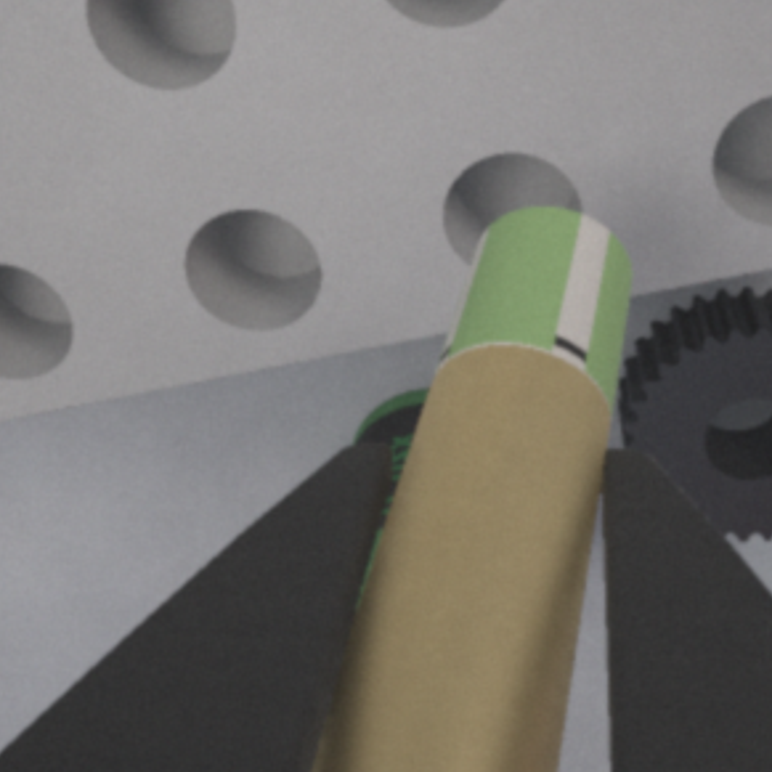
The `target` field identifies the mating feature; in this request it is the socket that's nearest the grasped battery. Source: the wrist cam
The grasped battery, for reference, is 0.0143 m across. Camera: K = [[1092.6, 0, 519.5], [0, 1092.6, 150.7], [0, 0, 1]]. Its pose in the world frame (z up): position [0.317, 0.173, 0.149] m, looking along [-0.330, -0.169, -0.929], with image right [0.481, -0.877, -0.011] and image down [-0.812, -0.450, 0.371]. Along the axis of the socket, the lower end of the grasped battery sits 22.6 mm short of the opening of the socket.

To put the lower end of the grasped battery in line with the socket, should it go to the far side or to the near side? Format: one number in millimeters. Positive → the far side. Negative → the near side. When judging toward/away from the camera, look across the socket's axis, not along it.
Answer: +5.8
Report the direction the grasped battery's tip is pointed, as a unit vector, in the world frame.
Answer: [0.29, -0.04, -0.96]
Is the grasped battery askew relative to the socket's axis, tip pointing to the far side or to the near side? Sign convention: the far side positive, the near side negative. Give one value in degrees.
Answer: -14
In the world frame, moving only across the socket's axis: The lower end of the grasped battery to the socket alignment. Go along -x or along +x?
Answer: -x
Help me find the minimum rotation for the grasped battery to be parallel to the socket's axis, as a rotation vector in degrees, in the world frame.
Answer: [2, 17, 0]
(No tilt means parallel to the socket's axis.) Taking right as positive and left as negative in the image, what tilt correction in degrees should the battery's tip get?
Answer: -10°
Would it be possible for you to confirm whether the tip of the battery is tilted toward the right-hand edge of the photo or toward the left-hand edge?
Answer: It is tilted toward the right-hand edge.
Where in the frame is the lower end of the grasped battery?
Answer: [554, 266]
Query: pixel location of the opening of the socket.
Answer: [512, 217]
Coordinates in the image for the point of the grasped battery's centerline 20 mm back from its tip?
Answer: [512, 439]
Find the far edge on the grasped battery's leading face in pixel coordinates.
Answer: [556, 323]
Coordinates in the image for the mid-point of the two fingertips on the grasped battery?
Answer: [496, 464]
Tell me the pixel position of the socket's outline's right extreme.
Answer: [582, 218]
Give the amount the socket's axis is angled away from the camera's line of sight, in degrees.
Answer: 25
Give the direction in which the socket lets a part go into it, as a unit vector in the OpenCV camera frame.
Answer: [0.01, -0.37, 0.93]
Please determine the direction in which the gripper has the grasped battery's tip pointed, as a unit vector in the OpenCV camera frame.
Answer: [0.18, -0.57, 0.80]
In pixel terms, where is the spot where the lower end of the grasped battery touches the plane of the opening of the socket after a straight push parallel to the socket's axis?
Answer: [550, 169]
